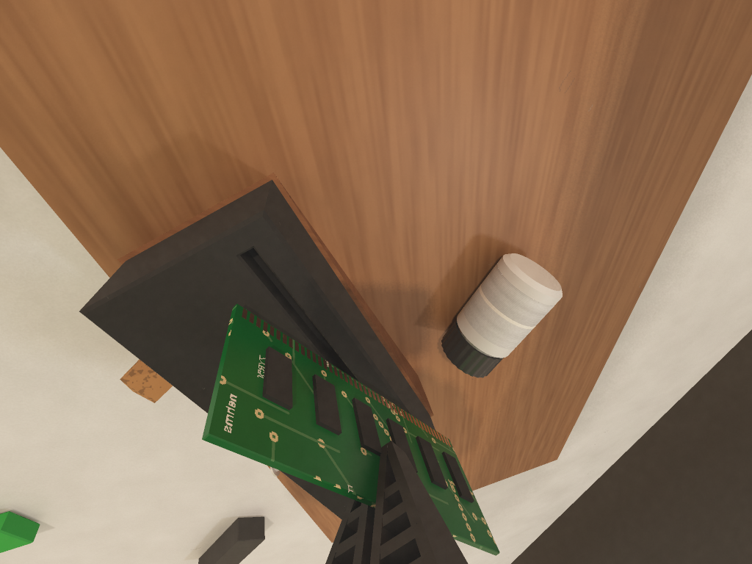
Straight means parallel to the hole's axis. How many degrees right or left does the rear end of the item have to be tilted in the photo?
2° left.
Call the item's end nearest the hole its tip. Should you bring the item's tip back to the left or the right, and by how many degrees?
The right, 2°
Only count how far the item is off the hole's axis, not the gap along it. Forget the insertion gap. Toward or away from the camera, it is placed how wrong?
Too far away from the camera
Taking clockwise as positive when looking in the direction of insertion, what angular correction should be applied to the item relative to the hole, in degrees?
16°
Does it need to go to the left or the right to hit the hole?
left
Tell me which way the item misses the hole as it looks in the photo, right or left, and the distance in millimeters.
Right, 5.3 millimeters
